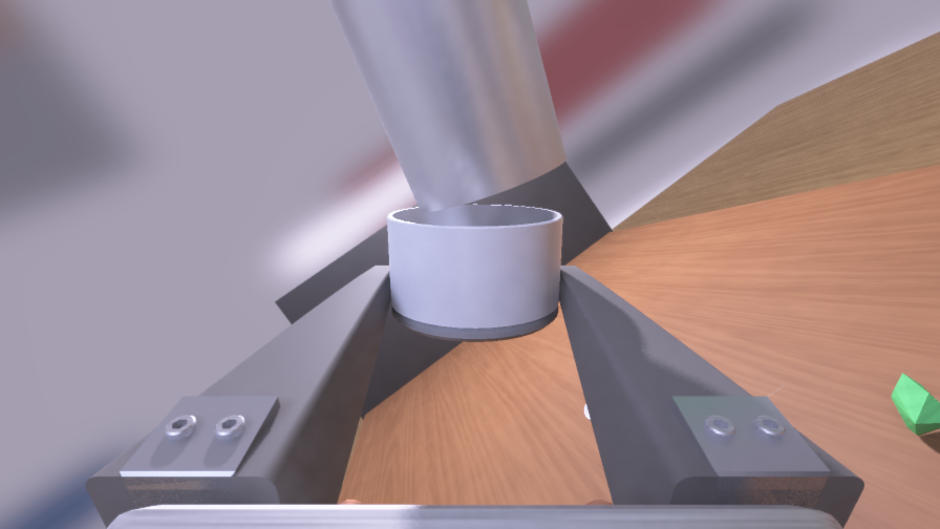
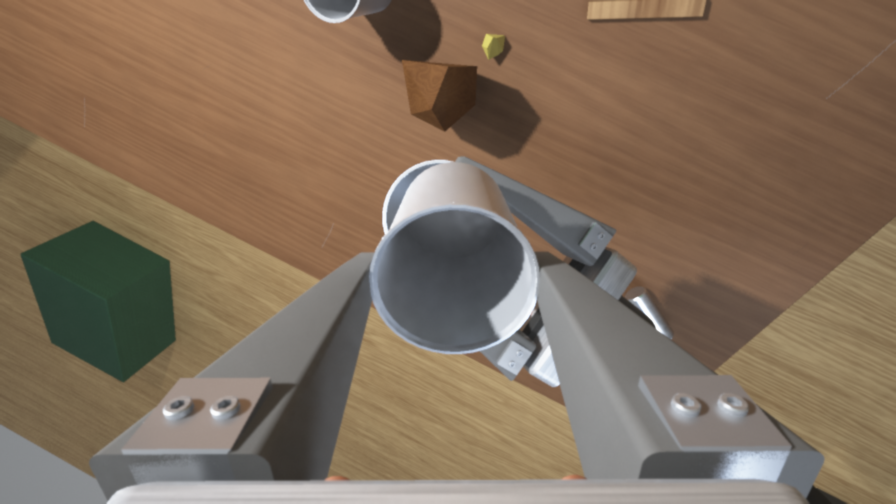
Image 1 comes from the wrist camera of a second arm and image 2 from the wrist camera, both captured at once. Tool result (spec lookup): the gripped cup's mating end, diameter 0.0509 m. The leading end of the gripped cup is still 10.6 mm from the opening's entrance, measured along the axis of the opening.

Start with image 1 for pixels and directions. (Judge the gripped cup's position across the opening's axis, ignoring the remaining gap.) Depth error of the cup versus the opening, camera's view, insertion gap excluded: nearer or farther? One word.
nearer

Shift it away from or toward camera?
Away

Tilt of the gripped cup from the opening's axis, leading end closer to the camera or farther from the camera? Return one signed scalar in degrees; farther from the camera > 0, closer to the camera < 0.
4

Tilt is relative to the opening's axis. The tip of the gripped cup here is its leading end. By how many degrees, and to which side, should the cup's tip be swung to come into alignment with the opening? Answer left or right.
19 degrees, left

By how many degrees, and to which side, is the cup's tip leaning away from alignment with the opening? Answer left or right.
19 degrees, right
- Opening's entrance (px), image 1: [475, 213]
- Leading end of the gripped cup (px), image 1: [491, 182]
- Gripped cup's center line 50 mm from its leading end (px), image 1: [437, 25]
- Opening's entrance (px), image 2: [440, 218]
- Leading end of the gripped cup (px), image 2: [454, 212]
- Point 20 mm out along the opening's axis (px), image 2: [445, 219]
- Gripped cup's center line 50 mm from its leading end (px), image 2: [454, 256]
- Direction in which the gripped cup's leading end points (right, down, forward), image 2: [0.00, -0.42, 0.91]
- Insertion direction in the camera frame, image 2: [-0.15, -0.12, 0.98]
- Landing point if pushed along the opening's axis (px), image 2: [450, 212]
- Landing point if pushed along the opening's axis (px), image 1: [491, 214]

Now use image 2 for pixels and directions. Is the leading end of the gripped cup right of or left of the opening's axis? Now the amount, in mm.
Right, 5.4 mm

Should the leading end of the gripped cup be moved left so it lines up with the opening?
Yes
